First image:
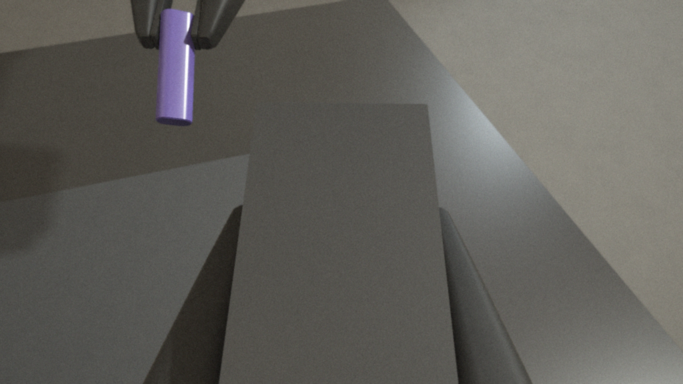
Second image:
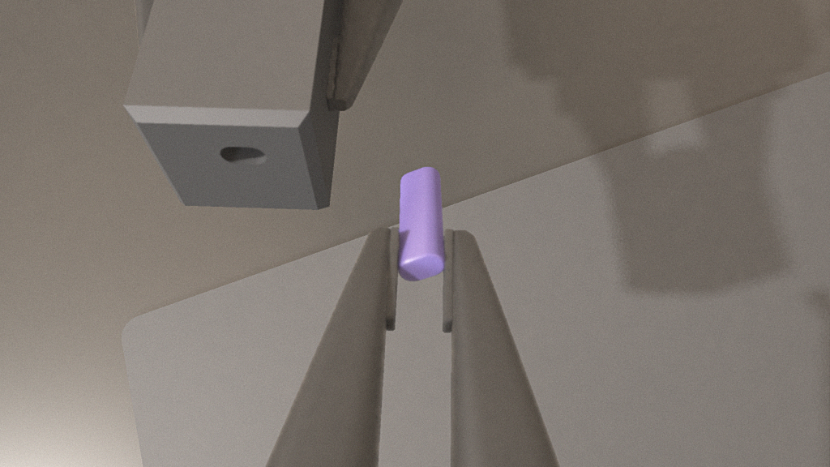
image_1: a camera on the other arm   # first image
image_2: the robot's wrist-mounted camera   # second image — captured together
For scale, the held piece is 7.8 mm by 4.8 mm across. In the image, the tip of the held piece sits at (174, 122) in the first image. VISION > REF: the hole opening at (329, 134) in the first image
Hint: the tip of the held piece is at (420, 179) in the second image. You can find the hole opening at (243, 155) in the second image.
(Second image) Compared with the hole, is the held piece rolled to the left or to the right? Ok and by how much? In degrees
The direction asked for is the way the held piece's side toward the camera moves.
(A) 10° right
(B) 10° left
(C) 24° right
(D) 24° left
D
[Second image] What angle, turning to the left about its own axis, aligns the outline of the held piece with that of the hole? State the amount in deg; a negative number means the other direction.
-24
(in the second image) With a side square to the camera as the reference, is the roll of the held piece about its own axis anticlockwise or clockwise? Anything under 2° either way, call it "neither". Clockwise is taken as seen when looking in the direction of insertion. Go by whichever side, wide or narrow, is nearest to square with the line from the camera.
anticlockwise
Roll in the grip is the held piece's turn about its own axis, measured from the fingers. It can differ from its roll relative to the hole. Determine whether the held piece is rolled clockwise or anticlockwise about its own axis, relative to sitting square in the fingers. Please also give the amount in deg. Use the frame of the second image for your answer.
anticlockwise, 24°
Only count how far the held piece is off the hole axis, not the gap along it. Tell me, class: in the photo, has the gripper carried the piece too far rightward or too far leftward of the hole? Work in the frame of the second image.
It has carried it too far rightward.
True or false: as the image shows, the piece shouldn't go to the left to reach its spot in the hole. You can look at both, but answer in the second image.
False
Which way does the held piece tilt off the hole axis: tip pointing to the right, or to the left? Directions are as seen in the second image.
right
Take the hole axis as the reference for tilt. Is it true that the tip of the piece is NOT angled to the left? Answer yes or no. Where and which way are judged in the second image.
yes
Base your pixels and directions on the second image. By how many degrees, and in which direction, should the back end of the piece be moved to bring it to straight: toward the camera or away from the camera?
24°, away from the camera
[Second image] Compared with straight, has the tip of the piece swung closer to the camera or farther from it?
farther
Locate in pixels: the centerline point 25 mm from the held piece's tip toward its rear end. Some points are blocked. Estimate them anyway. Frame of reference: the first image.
(178, 18)
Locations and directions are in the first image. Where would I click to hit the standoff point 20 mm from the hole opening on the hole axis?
(331, 70)
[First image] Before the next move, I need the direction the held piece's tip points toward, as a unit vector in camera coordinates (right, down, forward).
[0.02, 0.98, -0.20]
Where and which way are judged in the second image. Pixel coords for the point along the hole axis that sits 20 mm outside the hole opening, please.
(226, 248)
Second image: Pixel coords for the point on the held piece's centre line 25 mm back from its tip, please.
(421, 265)
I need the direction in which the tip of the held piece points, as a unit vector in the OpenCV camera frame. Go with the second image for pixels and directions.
[0.00, -0.62, 0.78]
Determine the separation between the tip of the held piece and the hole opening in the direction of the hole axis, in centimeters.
0.4 cm
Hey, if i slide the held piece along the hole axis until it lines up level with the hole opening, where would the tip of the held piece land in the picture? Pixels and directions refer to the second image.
(420, 163)
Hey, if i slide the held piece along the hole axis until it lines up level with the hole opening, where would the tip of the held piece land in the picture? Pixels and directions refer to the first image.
(170, 134)
